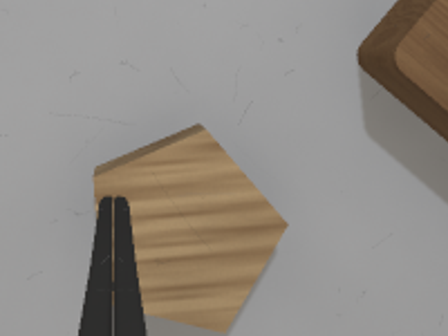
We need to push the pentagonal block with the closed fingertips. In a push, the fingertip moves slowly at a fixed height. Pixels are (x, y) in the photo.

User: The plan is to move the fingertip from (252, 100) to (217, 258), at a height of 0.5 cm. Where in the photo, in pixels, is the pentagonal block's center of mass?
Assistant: (180, 225)

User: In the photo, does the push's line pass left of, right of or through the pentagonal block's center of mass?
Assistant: Right of it

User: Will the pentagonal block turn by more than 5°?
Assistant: Yes.
